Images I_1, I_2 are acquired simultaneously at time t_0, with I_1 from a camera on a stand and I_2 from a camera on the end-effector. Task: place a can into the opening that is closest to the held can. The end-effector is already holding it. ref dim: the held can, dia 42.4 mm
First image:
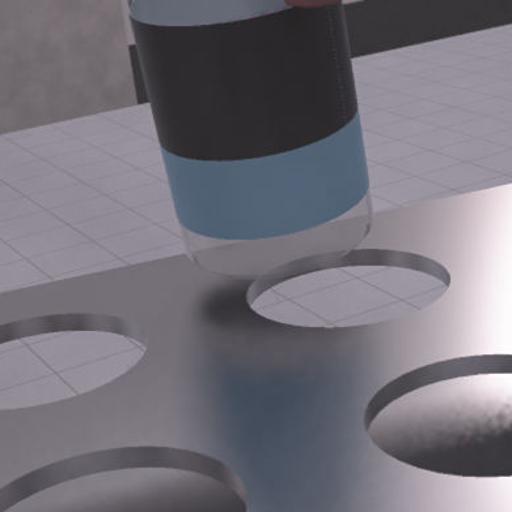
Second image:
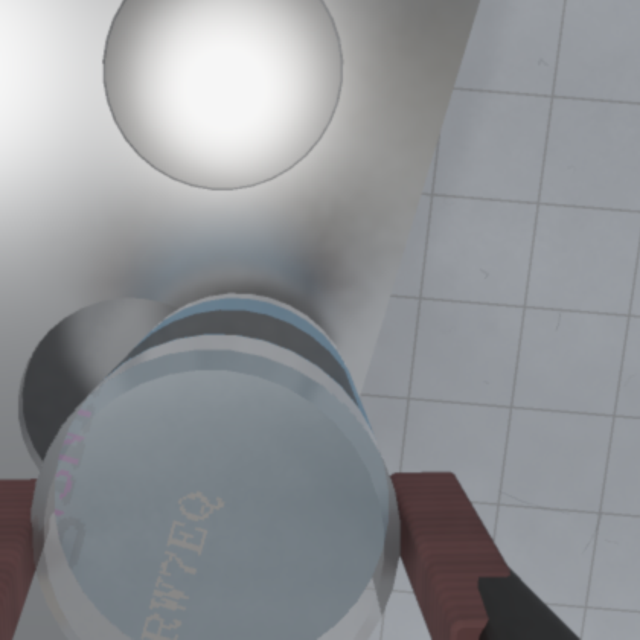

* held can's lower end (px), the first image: (281, 237)
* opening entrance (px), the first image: (348, 285)
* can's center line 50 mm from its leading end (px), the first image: (238, 17)
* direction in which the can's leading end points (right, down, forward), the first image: [0.14, 0.86, 0.49]
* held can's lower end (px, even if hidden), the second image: (238, 408)
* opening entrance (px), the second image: (131, 409)
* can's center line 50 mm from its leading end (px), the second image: (221, 489)
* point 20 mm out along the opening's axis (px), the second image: (120, 447)
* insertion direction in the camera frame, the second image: [0.02, -0.15, 0.99]
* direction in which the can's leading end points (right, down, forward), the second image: [0.08, -0.04, 1.00]
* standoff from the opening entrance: 7.0 mm
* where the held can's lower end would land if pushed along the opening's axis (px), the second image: (237, 396)
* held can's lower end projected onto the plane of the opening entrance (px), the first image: (284, 266)
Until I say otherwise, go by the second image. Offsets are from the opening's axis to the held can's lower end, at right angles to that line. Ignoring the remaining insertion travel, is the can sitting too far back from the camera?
No.
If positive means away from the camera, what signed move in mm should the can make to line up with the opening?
+5.5 mm
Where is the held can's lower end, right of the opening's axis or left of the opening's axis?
right
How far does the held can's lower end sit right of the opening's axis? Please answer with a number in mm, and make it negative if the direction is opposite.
19.6
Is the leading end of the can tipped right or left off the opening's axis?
right
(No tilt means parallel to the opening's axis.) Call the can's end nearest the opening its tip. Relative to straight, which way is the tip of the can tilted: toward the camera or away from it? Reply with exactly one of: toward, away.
away
